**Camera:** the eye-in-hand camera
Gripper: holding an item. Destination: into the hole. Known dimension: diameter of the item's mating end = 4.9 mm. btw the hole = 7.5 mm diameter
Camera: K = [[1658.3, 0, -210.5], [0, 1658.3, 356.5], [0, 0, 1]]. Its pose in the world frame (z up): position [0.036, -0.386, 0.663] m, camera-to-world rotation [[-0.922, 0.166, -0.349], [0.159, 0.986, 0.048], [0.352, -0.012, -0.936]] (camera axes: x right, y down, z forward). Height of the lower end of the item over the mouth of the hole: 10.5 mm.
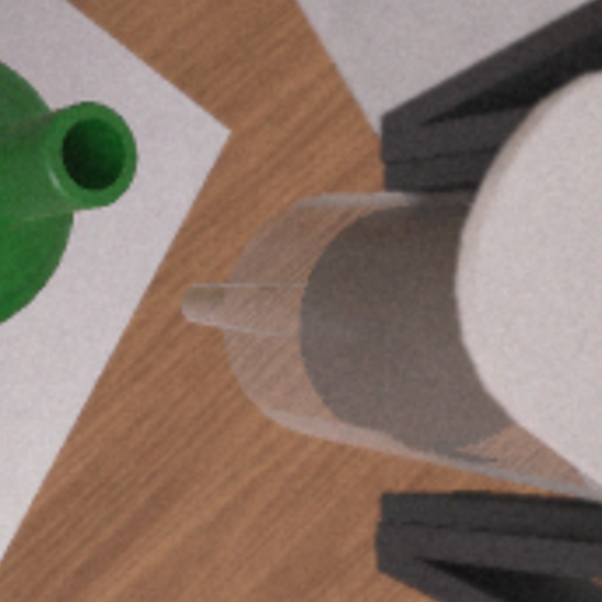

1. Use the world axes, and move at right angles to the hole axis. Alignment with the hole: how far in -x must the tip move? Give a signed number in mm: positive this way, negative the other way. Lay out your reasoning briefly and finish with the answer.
Move down in the image ≈ -16.2 mm, along [0.01, 1.00, 0.00]
Move away from the camera ≈ -2.9 mm, along [-1.00, 0.01, 0.00]
x: -16.2 × 0.01 + -2.9 × -1.0 = 2.7 mm
Final answer: -2.7
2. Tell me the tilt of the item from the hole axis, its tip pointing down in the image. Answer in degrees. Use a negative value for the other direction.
-4
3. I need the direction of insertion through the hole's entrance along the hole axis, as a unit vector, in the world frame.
[0.00, 0.00, -1.00]
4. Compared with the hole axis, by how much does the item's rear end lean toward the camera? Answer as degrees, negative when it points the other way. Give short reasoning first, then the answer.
If it were straight, the item would be seen about 35° from end-on
It's seen about 28° from end-on
Its rear end leans 35 - 28 = 7° toward the camera, so its tip points away from the camera
Final answer: 7
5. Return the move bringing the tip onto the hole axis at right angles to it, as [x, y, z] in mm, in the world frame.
[2.7, -16.2, 0.0]
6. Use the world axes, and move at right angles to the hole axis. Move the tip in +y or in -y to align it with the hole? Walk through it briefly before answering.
Move down in the image ≈ -16.2 mm, along [0.01, 1.00, 0.00]
Move away from the camera ≈ -2.9 mm, along [-1.00, 0.01, 0.00]
y: -16.2 × 1.0 + -2.9 × 0.01 = -16.2 mm
Final answer: -y
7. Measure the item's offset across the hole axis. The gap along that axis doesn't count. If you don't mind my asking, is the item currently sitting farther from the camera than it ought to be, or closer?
farther
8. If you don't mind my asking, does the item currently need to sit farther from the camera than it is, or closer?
closer
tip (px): (199, 303)
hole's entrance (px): (93, 154)
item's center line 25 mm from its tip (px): (344, 317)
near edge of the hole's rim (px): (61, 158)
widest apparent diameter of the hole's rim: 73 px
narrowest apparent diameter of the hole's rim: 63 px
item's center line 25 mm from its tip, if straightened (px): (374, 290)
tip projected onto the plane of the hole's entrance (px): (140, 307)
